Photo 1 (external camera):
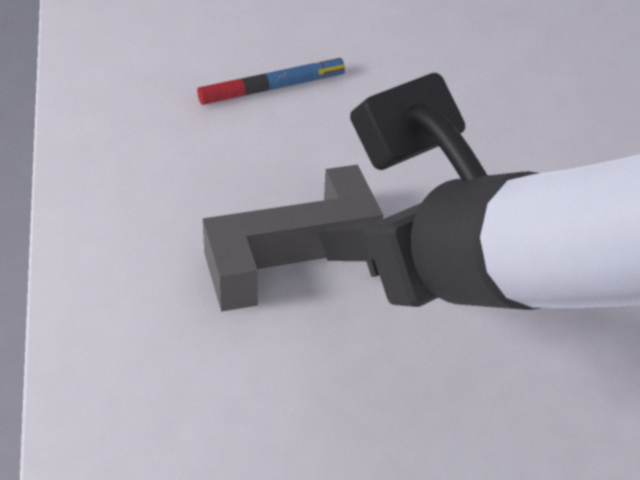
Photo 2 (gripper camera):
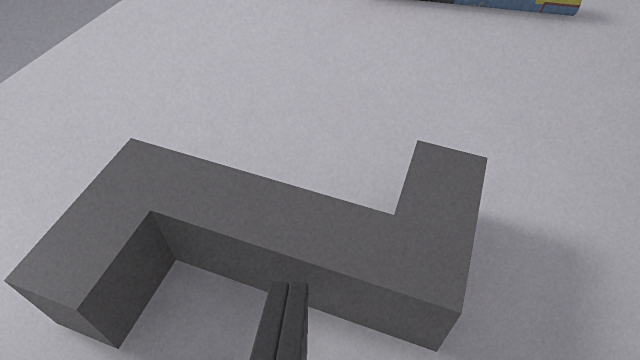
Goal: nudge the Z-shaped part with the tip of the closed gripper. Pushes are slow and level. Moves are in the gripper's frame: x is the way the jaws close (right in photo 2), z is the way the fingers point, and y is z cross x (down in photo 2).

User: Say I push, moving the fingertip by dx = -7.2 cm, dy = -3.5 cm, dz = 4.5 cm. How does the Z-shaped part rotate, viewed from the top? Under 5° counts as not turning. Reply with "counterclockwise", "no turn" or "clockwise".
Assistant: clockwise

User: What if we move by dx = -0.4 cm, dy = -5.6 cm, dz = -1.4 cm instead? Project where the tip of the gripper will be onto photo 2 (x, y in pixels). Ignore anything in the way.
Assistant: (266, 132)

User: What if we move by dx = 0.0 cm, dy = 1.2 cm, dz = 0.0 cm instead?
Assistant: (289, 354)

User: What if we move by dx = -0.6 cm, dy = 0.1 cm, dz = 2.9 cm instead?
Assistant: (279, 276)
